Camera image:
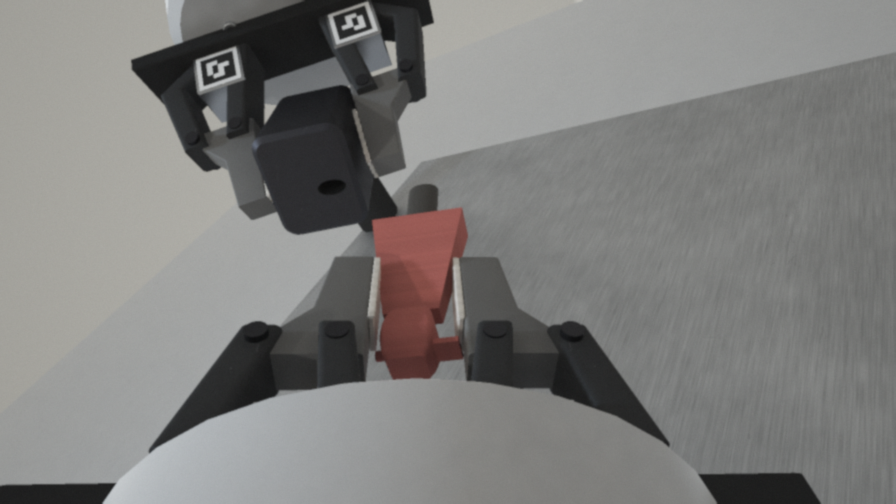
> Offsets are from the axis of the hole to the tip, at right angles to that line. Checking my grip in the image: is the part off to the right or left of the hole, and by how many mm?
Right, 26.8 mm
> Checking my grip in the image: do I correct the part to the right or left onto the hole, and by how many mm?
Left, 26.8 mm
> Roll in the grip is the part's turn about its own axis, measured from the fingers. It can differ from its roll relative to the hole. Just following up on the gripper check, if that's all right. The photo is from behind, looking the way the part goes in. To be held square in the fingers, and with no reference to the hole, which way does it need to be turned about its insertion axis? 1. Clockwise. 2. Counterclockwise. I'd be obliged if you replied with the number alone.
1
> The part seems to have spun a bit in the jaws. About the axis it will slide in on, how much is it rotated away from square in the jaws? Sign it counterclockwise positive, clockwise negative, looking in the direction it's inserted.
13°
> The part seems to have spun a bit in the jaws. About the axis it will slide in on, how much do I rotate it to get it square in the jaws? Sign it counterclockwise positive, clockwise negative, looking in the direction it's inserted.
-13°
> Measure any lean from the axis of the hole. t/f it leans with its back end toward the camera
false
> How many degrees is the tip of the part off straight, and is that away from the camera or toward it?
8°, toward the camera
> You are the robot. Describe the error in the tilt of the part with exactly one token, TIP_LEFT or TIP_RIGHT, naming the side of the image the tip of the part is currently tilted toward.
TIP_RIGHT
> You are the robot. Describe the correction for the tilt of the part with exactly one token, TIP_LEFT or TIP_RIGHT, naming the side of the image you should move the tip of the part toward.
TIP_LEFT
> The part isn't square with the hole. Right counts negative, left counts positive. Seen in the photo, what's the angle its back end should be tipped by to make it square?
-2°
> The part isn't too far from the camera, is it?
No, it isn't.
